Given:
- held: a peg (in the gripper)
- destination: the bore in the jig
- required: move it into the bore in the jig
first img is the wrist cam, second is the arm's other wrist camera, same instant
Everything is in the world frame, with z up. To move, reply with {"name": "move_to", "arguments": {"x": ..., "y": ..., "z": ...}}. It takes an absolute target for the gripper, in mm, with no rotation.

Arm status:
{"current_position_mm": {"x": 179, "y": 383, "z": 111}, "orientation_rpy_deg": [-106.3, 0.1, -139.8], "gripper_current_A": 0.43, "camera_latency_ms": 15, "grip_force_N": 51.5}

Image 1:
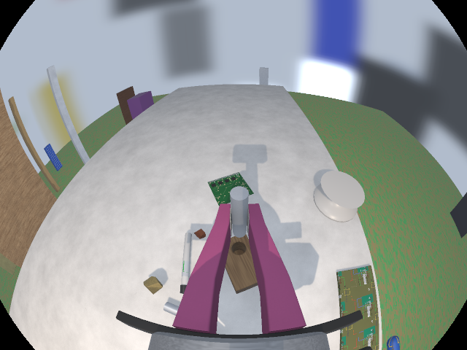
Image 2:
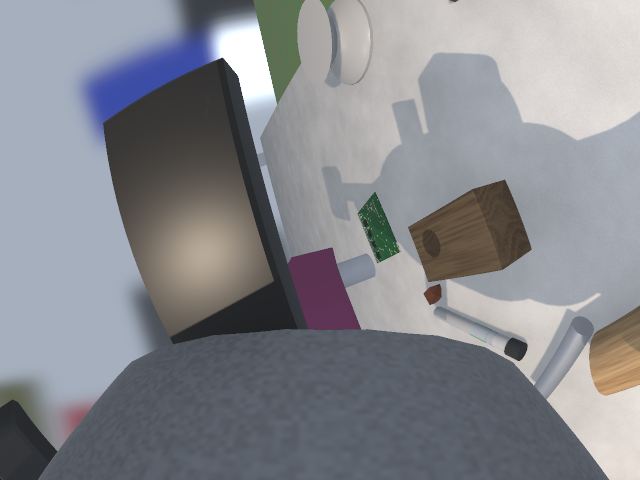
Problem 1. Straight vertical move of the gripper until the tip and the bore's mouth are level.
{"name": "move_to", "arguments": {"x": 179, "y": 383, "z": 67}}
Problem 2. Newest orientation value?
[-106.3, 0.1, -139.8]
